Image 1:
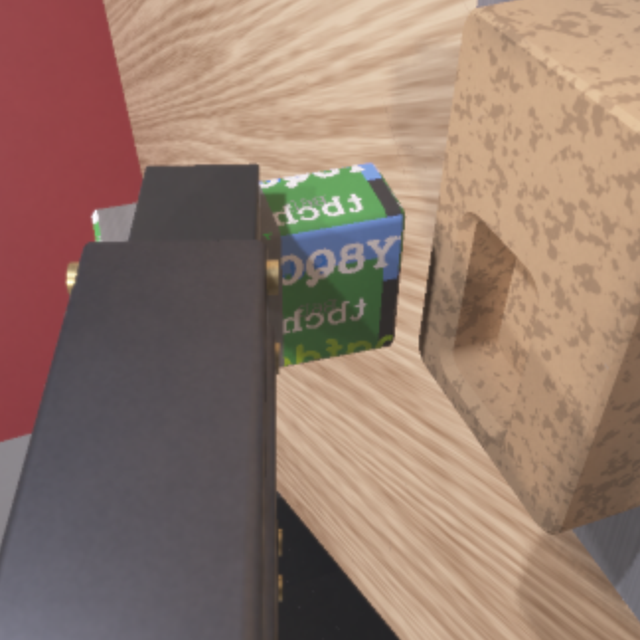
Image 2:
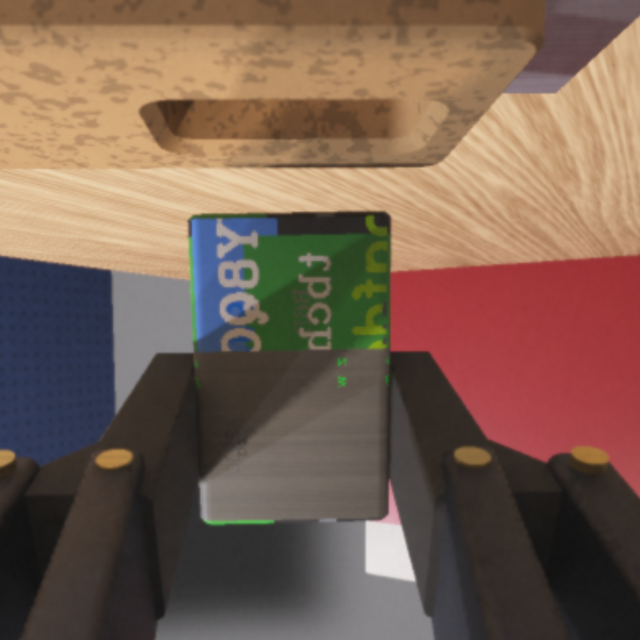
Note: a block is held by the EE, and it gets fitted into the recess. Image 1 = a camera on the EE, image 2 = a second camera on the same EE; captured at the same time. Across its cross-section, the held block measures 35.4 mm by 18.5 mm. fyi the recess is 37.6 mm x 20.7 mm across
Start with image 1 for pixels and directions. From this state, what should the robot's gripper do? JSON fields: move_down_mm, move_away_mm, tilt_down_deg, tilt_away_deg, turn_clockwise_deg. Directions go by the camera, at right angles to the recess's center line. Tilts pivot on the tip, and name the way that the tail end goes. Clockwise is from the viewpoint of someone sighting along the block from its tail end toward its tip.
{"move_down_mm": 18.4, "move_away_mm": -17.0, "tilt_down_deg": 4, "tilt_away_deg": -5, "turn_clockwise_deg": 1}
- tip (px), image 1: (384,256)
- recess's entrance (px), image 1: (483,330)
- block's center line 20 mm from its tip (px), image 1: (288,273)
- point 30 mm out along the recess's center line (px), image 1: (330,373)
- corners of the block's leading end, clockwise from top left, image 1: (375,164), (406,212), (393,343), (367,292)
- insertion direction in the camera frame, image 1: [0.95, -0.24, 0.19]
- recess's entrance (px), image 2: (293,130)
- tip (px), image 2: (289,216)
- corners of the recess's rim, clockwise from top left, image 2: (149,105), (439,104), (408,151), (174,152)
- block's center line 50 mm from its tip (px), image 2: (294,477)
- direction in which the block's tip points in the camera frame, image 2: [-0.02, -0.98, -0.18]
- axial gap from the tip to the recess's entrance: 0.7 cm
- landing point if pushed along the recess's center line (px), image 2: (289,175)
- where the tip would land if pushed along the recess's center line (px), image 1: (417,247)
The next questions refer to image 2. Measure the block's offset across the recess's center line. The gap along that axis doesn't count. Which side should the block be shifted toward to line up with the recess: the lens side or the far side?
the lens side
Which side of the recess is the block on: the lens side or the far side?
the far side
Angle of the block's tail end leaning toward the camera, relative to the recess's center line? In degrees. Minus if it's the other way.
-7
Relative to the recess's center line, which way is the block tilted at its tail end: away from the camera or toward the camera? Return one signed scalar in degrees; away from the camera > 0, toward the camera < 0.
+7
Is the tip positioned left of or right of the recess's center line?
left
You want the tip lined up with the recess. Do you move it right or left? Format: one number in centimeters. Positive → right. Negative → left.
+0.1
